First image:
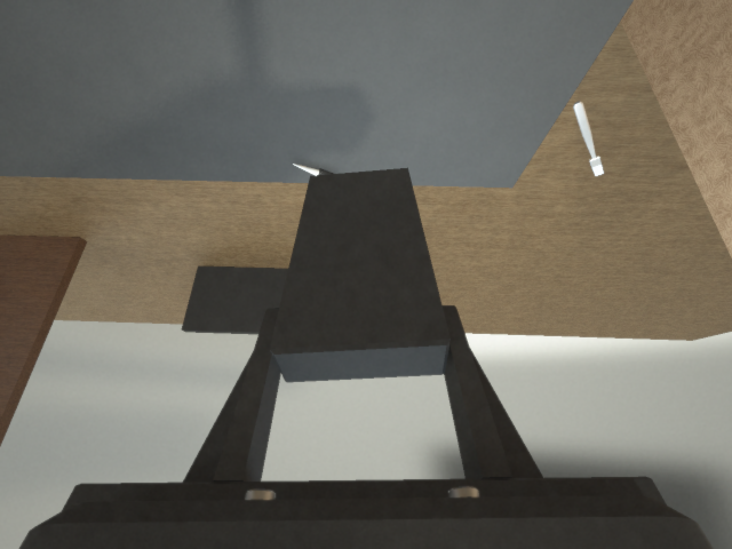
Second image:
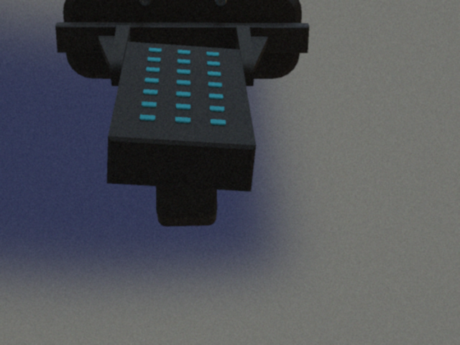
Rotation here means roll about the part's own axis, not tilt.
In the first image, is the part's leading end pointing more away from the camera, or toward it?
away

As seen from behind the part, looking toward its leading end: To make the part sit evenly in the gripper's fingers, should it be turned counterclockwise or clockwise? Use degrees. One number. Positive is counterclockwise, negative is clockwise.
-4.0
